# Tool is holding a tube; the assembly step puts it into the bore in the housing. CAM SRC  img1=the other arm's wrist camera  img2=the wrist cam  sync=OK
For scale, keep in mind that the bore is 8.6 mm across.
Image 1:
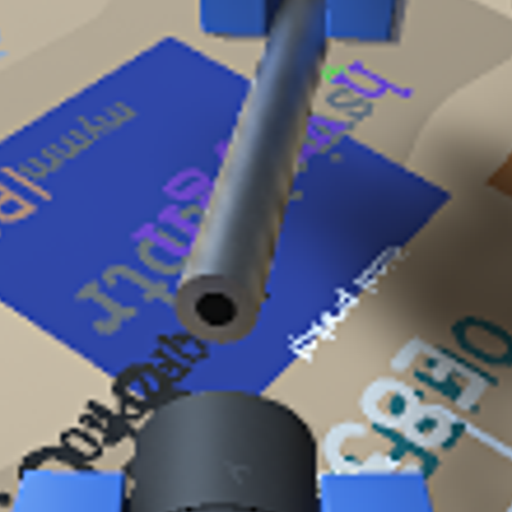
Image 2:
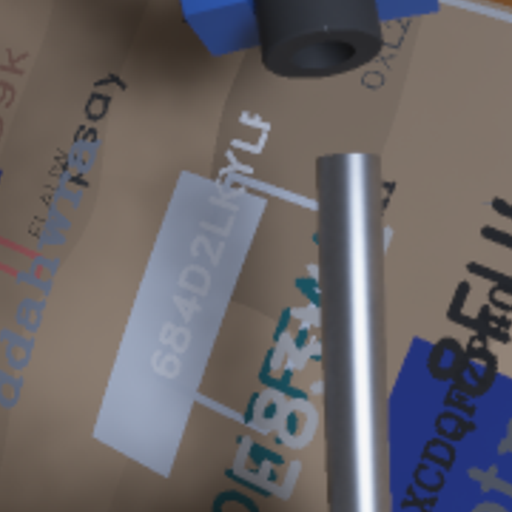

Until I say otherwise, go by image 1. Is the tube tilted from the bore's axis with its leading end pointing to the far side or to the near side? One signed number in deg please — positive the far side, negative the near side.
-8

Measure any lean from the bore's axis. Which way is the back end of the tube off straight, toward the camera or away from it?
Away from the camera, by 8°.

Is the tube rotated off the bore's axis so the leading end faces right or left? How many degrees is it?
9° left

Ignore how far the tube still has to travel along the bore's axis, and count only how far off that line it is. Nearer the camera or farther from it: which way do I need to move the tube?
Farther from it.

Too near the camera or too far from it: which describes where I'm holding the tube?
Too near the camera.

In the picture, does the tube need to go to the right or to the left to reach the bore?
It needs to go to the right.

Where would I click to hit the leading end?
(216, 309)

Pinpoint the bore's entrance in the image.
(225, 448)

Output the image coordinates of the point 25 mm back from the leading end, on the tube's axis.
(255, 179)

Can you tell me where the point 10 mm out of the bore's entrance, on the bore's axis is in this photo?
(227, 368)

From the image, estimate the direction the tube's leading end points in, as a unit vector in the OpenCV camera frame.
[-0.14, 0.51, -0.85]

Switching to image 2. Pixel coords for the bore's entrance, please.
(323, 55)

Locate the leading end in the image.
(348, 158)

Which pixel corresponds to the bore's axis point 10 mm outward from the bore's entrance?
(334, 122)

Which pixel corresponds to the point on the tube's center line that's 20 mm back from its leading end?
(352, 313)

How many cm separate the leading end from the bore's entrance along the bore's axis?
1.59 cm

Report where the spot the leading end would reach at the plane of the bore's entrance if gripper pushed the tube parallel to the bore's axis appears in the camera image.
(329, 47)

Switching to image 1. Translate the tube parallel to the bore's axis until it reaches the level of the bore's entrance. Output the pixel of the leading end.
(211, 433)
